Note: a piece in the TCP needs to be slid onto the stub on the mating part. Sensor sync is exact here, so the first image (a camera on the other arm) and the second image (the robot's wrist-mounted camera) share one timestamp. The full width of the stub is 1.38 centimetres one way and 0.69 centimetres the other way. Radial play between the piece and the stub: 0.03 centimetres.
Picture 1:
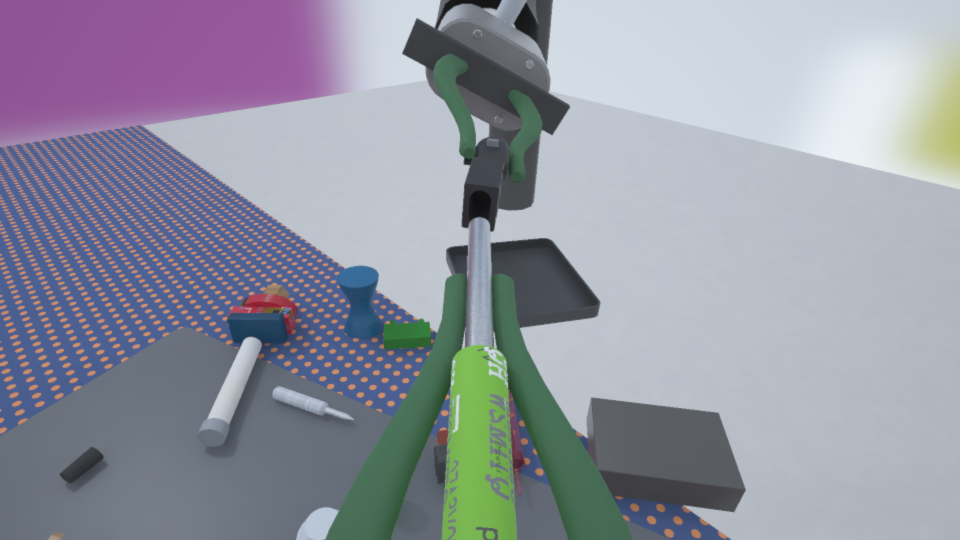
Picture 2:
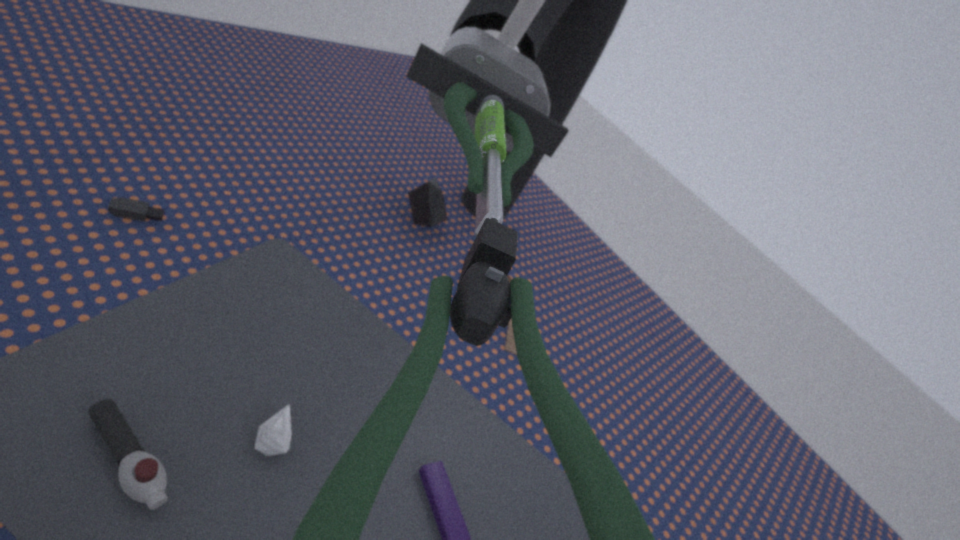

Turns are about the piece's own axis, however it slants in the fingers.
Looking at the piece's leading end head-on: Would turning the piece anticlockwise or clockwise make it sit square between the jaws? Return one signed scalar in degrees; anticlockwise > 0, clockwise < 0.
-23.3
